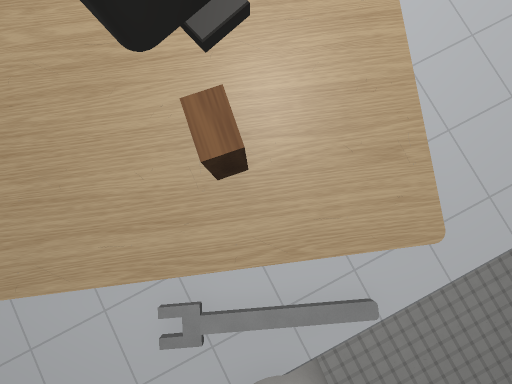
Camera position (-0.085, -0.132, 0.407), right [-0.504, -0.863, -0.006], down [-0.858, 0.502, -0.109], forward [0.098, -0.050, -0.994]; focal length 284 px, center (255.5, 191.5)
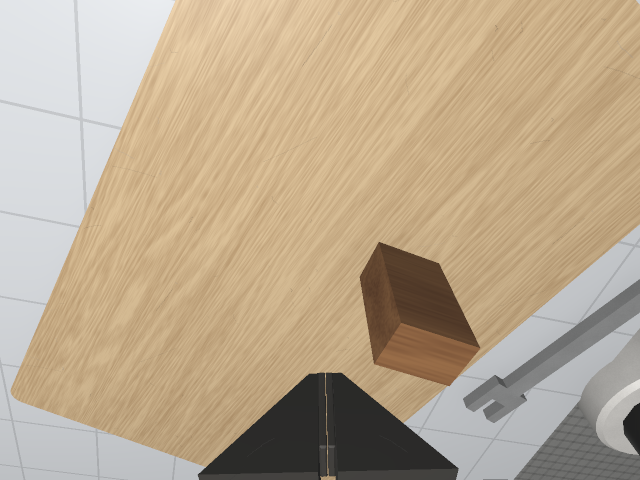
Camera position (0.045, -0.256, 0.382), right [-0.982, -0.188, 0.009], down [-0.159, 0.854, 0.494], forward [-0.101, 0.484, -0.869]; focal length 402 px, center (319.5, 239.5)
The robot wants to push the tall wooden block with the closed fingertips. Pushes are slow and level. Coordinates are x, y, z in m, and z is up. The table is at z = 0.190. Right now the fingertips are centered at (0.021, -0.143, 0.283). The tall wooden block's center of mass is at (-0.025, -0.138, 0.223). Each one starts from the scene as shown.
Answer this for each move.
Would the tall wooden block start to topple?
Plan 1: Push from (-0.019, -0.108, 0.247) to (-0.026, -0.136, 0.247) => Yes.
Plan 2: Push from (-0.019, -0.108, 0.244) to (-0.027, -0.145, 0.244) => Yes.
